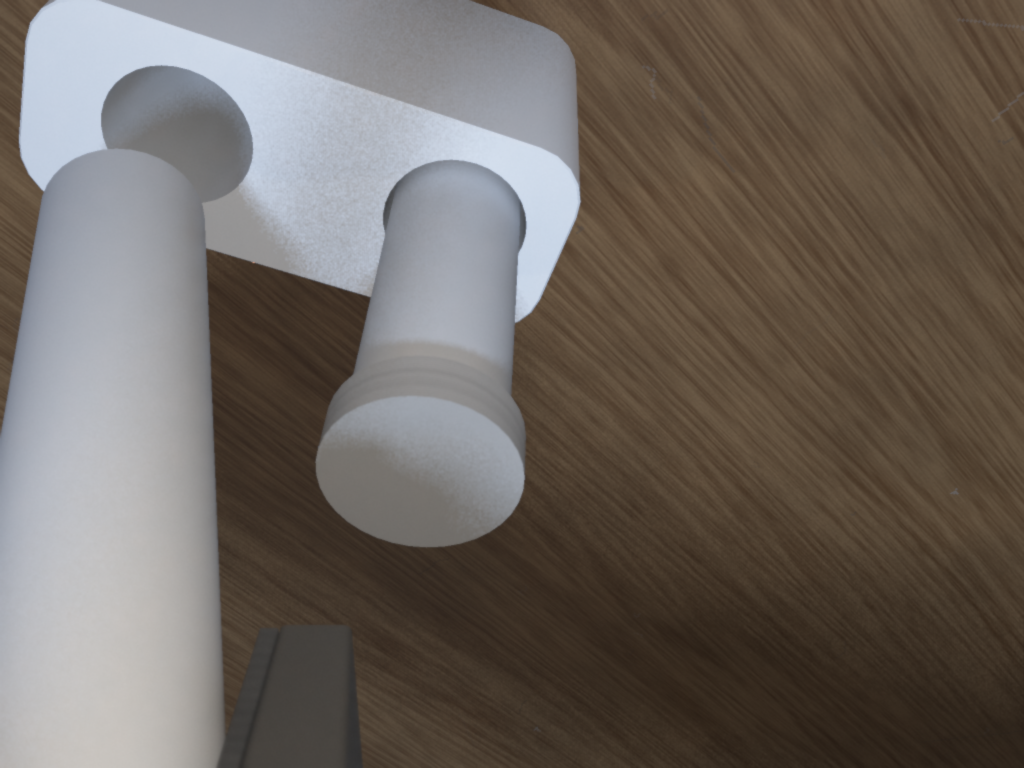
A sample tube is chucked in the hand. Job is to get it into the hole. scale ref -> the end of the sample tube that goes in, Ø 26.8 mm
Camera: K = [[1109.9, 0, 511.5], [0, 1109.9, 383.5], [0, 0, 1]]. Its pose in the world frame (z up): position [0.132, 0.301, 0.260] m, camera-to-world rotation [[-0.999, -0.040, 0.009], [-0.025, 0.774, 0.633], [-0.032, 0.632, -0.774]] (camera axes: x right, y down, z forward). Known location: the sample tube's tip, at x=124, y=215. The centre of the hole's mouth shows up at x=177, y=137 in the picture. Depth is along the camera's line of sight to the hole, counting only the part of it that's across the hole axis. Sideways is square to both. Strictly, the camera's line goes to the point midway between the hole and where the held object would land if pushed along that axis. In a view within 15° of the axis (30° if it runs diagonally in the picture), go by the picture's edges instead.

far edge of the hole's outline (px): x=146, y=190
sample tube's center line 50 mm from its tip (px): x=112, y=400
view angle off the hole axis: 32.1°
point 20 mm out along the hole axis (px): x=148, y=187
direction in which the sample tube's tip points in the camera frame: [-0.23, -0.63, 0.74]
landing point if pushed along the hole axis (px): x=173, y=131
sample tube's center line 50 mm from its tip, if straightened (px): x=15, y=401
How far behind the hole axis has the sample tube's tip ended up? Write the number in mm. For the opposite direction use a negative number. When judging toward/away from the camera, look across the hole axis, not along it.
-1
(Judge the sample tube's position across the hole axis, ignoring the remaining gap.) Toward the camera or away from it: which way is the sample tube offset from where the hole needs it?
Toward
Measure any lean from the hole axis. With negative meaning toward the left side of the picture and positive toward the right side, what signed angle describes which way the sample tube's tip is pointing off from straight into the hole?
-12.7°
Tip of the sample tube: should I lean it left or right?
Right.
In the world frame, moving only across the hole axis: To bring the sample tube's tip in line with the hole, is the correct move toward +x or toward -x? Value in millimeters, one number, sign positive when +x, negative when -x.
-1
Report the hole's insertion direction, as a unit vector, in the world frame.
[0.00, 0.00, -1.00]
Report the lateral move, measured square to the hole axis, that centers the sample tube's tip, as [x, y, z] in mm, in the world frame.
[-0.5, 1.2, 0.0]
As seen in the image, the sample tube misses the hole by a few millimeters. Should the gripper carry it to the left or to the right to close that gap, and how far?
To the right, 1 mm
